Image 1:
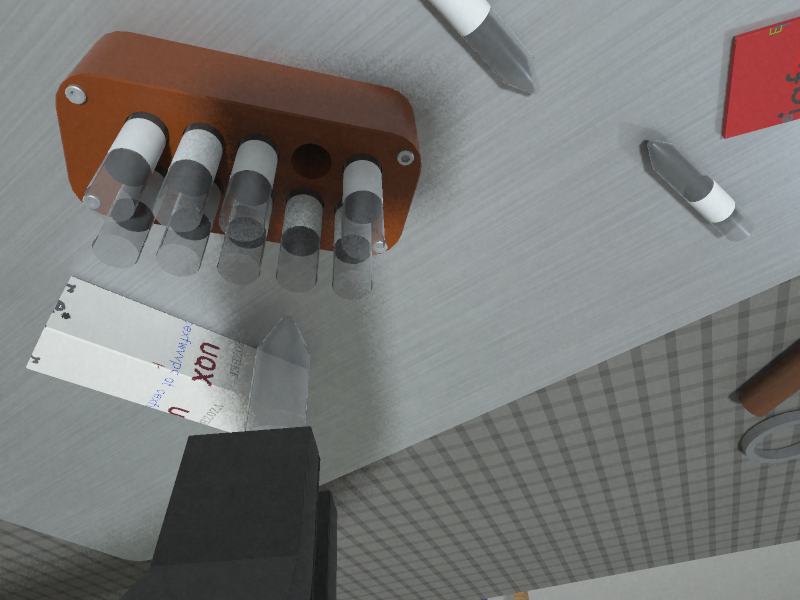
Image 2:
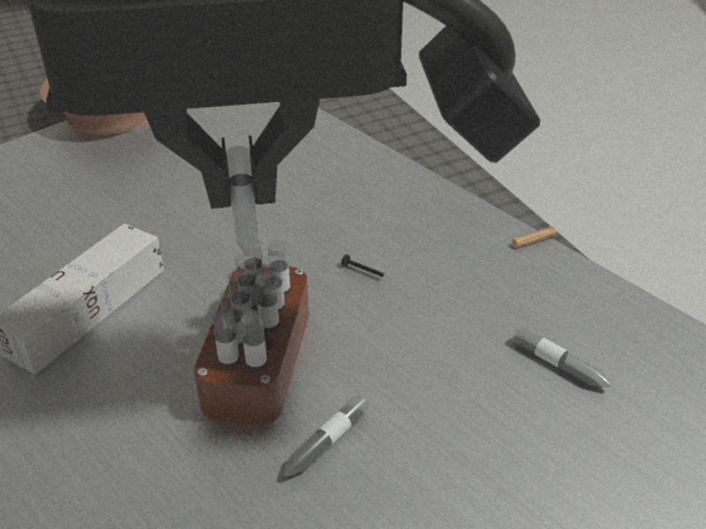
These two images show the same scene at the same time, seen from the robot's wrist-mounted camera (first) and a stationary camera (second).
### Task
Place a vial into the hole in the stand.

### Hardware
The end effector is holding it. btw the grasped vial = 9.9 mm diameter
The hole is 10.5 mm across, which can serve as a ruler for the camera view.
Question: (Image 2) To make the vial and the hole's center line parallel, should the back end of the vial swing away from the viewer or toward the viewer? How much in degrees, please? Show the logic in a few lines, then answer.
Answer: If it were straight, the vial would be seen about 52° from end-on
It's seen about 52° from end-on
Its back end leans 52 - 52 = 0°
Answer: 0°
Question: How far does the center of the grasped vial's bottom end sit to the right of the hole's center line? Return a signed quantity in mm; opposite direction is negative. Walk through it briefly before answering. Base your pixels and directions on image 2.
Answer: Leading end at x=248, y=255, hole at x=263, y=343
Gap along the axis ≈ 54.2 mm
Pushed straight in, it lands at x=257, y=341
Its miss has a component of 5.1 px to the left
Scale that way ≈ 2.04 px/mm
Offset = 5.1 / 2.04 = 2.5 mm
Answer: -2.5
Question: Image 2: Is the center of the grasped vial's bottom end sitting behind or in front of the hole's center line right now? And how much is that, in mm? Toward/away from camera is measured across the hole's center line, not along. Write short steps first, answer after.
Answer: Image 2: leading end at x=248, y=255, hole at x=263, y=343
Image 1: leading end at x=287, y=319, hole at x=311, y=161
Let g be the gap along the axis, d the offset away from image 2's camera, and s the offset to the right in image 2
s ≈ -2.5 mm
In image 2 it looks 40.2 mm out along the axis: 0.71 g + 0.7 d = 40.2
In image 1 it looks -1.4 mm across the axis (right is positive): -0.97 d - 0.26 s = -1.4
Solving: g = 54.5 mm, d = 2.1 mm
Answer: 2.1 mm behind
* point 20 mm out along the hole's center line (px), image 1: x=306, y=206
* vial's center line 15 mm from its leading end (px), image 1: x=280, y=380
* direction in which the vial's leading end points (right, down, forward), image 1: [-0.05, -0.70, 0.71]
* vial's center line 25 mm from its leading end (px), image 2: x=244, y=211
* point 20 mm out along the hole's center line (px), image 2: x=260, y=313
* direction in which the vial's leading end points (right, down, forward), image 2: [0.00, 0.77, 0.63]
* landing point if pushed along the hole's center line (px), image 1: x=305, y=170
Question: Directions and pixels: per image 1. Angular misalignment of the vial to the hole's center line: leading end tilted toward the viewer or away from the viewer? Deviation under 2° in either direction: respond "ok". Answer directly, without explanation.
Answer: ok
